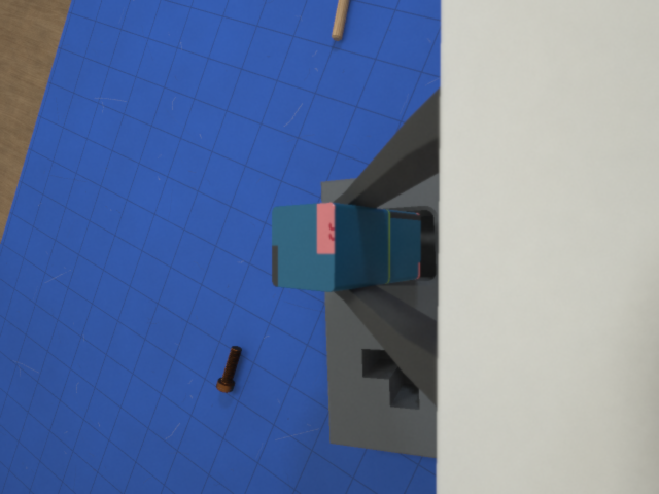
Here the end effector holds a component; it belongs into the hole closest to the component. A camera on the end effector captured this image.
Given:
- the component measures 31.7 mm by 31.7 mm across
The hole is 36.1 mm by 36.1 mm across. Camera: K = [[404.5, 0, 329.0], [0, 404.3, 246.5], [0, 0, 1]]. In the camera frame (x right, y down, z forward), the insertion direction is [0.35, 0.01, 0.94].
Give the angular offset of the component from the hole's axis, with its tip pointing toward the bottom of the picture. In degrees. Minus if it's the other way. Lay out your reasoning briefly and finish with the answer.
Tip at (391, 245)
50 mm back along its center line: (328, 246)
If it were straight, that would be at (364, 244)
The difference has a component of 1.8 px toward the bottom of the picture
At about 2.54 px/mm, that's 1.8 / 2.54 = 0.7 mm
Its rear end leans asin(0.7 / 50) = 1° that way, so its tip points toward the top of the picture
Answer: -1

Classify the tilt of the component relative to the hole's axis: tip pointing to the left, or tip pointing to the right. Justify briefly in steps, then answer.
Tip at (391, 245)
50 mm back along its center line: (328, 246)
If it were straight, that would be at (364, 244)
The difference has a component of 38.1 px to the left
At about 2.41 px/mm, that's 38.1 / 2.41 = 15.8 mm
Its rear end leans asin(15.8 / 50) = 18° that way, so its tip points to the right
Answer: right

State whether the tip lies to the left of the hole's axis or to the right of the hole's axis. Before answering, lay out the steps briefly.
Tip at (391, 245), hole at (398, 246)
Gap along the axis ≈ 6.6 mm
Pushed straight in, it lands at (394, 246)
Its miss has a component of 4.5 px to the left
Scale that way ≈ 1.93 px/mm
Offset = 4.5 / 1.93 = 2.3 mm
Answer: left

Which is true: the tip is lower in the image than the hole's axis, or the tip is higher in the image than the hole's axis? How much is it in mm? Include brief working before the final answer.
Tip at (391, 245), hole at (398, 246)
Gap along the axis ≈ 6.6 mm
Pushed straight in, it lands at (394, 246)
Its miss has a component of 0.5 px toward the top of the picture
Scale that way ≈ 1.94 px/mm
Offset = 0.5 / 1.94 = 0.3 mm
Answer: higher, 0.3 mm

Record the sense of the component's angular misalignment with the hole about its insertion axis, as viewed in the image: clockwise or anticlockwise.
clockwise

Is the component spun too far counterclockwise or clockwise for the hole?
Clockwise
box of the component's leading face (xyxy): [364, 212, 420, 279]
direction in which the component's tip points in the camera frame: [0.63, -0.01, 0.78]
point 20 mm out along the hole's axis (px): (390, 246)
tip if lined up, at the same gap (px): (396, 246)
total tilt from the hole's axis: 18°
